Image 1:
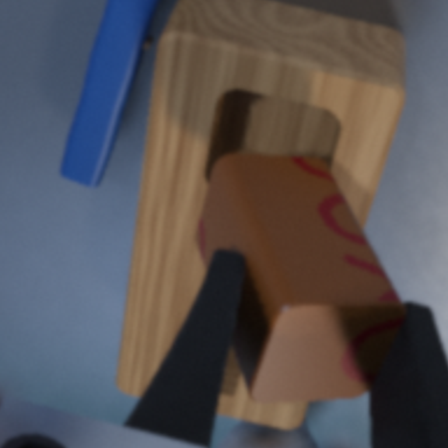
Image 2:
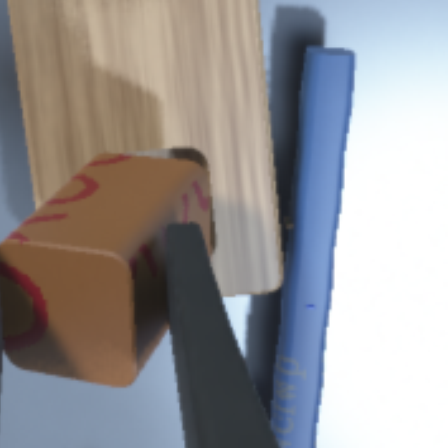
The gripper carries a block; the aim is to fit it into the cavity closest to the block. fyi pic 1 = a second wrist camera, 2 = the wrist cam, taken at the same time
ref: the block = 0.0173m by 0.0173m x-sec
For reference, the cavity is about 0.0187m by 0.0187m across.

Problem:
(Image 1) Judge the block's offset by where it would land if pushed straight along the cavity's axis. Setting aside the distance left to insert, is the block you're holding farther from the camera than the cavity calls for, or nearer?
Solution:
Farther
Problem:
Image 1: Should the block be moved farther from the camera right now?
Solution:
No
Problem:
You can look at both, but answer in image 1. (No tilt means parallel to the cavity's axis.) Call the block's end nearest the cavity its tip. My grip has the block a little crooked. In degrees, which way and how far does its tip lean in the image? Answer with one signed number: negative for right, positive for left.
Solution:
23°
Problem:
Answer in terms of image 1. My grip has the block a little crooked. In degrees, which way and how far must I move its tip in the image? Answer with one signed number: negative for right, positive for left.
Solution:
-23°
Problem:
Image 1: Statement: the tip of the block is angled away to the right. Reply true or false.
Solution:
false
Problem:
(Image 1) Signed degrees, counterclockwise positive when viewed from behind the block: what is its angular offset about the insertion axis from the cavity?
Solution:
-4
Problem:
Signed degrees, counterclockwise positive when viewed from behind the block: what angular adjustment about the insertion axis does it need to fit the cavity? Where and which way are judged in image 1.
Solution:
+4
